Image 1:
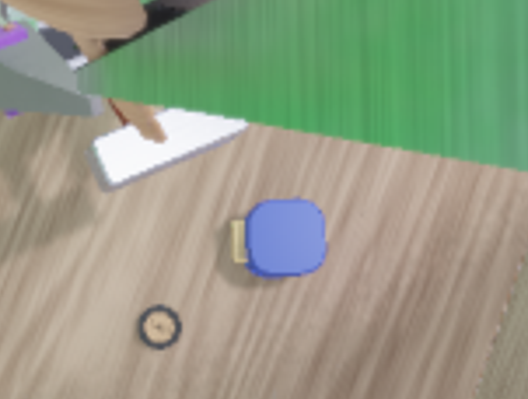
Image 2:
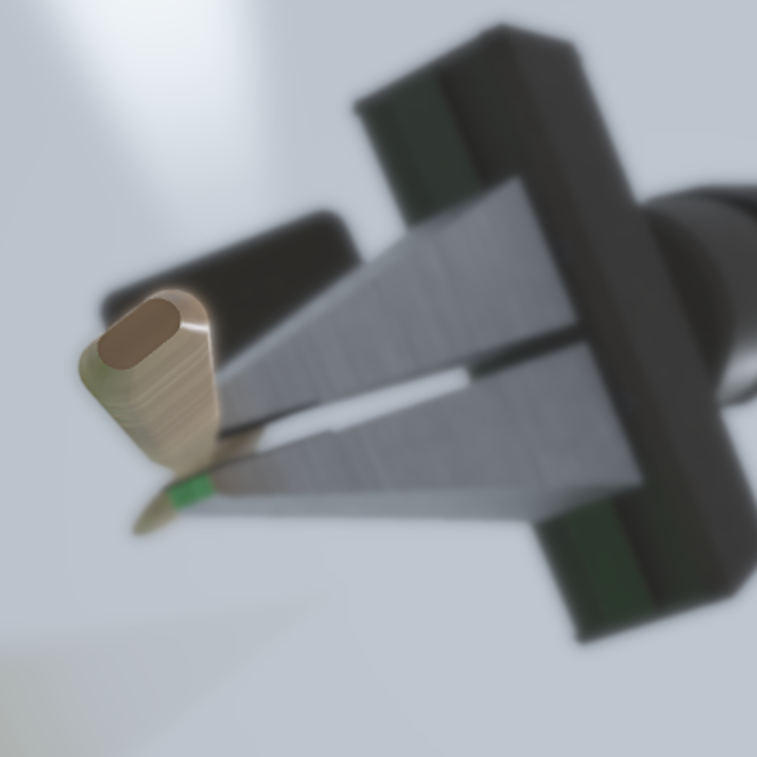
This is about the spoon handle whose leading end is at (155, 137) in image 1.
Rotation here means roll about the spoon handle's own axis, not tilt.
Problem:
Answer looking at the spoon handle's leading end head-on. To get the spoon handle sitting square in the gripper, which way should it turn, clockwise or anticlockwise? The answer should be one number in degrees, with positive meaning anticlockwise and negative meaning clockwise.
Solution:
-19
